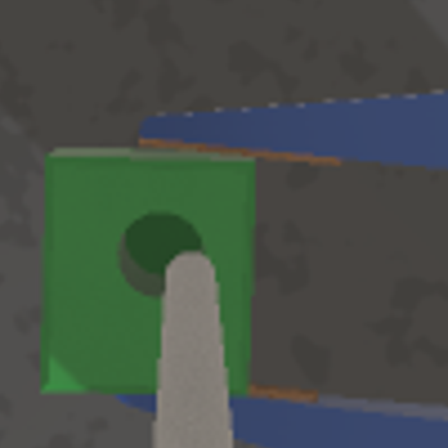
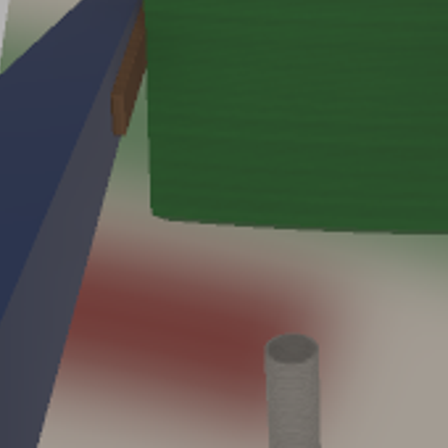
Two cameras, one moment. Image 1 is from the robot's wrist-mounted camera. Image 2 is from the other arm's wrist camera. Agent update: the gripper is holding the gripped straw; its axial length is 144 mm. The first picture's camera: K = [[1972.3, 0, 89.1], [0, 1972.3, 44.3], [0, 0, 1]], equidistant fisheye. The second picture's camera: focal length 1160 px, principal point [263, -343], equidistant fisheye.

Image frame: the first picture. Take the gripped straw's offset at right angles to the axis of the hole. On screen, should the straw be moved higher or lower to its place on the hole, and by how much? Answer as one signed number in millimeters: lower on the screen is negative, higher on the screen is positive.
+1 mm
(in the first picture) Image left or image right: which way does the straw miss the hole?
Image right
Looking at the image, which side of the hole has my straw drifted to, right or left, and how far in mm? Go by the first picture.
Right, 4 mm
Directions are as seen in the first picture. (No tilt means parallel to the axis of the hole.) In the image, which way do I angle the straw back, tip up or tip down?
Tip down
